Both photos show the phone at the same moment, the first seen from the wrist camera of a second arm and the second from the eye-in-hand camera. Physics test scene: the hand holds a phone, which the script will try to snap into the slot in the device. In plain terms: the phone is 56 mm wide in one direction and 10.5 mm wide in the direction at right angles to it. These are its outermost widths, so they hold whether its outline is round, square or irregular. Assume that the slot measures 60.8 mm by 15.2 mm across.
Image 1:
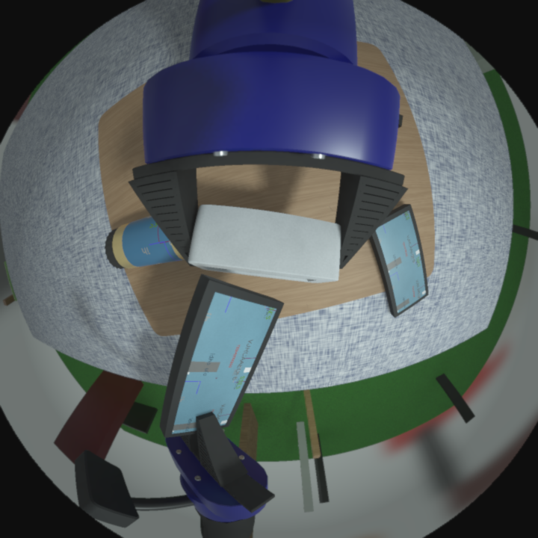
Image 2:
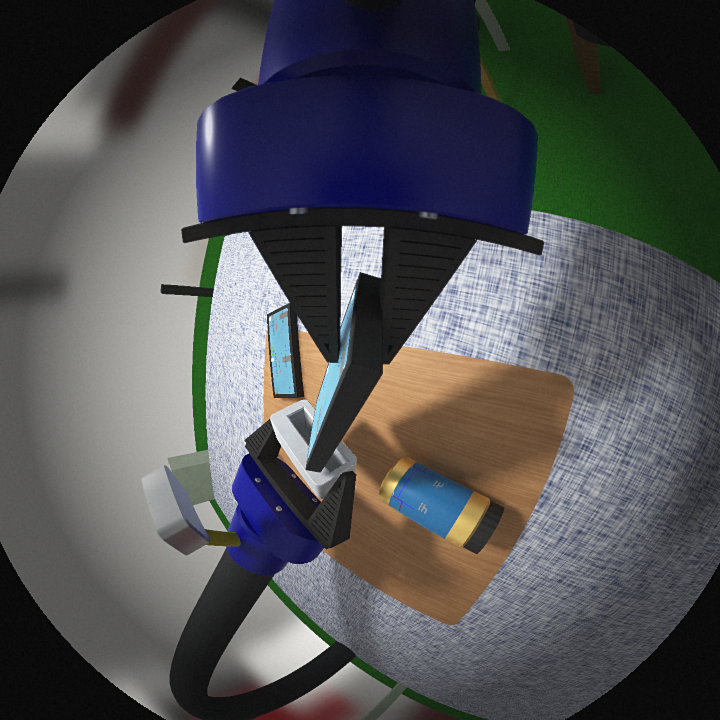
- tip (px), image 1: (248, 290)
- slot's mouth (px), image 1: (259, 274)
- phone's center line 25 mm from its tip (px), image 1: (232, 330)
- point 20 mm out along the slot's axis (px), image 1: (255, 309)
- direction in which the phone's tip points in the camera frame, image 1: [0.38, -0.92, 0.04]
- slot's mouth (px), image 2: (315, 437)
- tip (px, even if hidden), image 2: (317, 435)
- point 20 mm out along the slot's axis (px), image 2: (313, 421)
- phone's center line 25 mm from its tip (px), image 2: (323, 420)
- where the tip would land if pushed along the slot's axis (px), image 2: (318, 441)
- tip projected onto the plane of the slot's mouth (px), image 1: (250, 273)
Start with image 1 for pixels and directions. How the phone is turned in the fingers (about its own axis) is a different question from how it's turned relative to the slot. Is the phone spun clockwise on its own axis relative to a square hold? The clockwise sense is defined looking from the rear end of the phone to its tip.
yes
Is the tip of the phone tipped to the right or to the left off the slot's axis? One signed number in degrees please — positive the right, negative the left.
15.8
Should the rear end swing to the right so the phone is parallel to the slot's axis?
yes
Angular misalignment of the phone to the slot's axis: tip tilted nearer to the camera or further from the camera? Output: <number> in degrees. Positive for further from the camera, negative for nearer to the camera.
-4.6
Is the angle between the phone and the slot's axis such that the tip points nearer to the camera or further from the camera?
nearer
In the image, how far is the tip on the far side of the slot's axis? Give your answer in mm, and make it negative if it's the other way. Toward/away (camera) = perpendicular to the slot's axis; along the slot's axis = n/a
0
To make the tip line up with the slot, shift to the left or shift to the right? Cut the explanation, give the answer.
right
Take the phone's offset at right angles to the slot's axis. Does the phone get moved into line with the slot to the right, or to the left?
right
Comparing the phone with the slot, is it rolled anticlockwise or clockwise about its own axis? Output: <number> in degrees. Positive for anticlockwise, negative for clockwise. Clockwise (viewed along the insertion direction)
-40.3
